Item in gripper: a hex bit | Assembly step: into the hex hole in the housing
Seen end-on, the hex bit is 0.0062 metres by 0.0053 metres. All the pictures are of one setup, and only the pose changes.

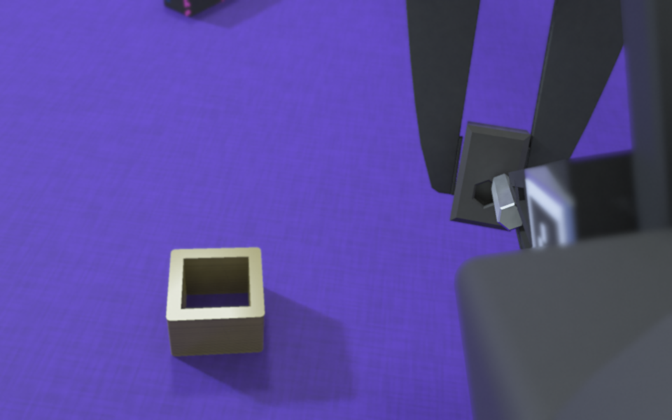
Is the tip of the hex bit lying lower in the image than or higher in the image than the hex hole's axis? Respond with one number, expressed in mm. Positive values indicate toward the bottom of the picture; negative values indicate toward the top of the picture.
-3.2
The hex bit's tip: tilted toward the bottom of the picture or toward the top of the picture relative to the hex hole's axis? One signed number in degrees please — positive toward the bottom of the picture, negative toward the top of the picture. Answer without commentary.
0
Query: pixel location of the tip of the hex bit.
(502, 184)
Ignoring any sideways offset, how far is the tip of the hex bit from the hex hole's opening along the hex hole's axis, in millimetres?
Can't tell exactly from nearly end-on: about 0 to 18 mm. A look from the side would settle it.

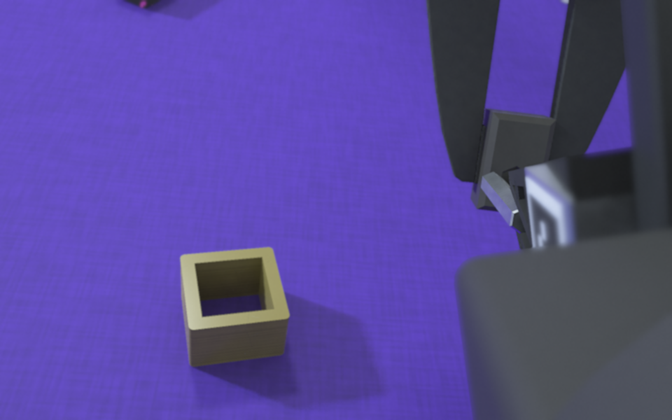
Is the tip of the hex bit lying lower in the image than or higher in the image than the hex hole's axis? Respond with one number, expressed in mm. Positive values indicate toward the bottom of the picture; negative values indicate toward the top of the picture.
-0.3
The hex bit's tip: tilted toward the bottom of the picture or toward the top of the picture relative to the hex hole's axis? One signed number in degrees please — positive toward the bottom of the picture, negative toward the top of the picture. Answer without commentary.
0
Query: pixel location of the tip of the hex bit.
(491, 182)
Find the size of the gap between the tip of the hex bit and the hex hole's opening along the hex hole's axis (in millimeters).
4.9 mm
